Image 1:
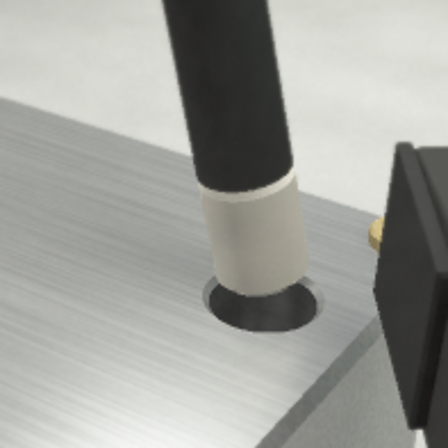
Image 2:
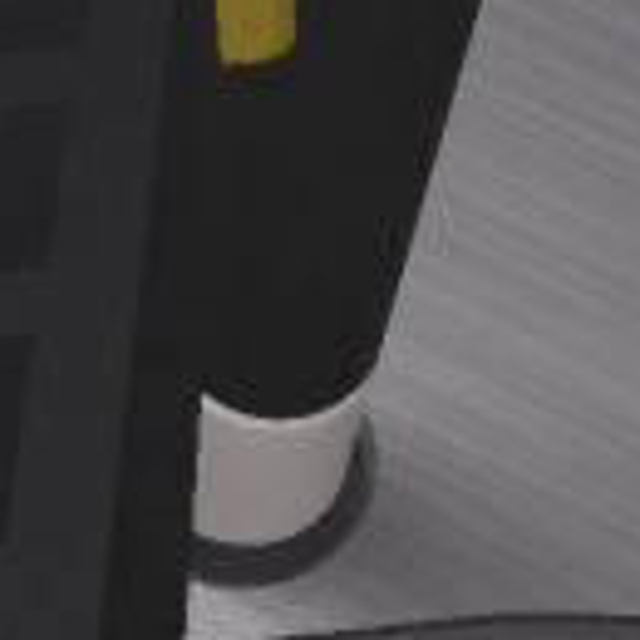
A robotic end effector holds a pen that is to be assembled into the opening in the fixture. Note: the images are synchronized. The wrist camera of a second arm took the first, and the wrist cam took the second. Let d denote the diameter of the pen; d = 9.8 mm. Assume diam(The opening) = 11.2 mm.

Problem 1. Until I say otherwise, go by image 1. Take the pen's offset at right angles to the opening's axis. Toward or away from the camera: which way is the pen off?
Away from the camera
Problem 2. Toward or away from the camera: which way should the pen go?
Toward the camera
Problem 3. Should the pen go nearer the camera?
Yes
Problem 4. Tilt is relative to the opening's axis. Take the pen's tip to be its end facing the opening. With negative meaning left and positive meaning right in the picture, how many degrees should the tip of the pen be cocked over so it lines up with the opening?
-11°
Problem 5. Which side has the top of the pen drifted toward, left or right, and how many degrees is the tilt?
Left, 11°
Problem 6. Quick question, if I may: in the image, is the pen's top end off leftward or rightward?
It is off 11° leftward.
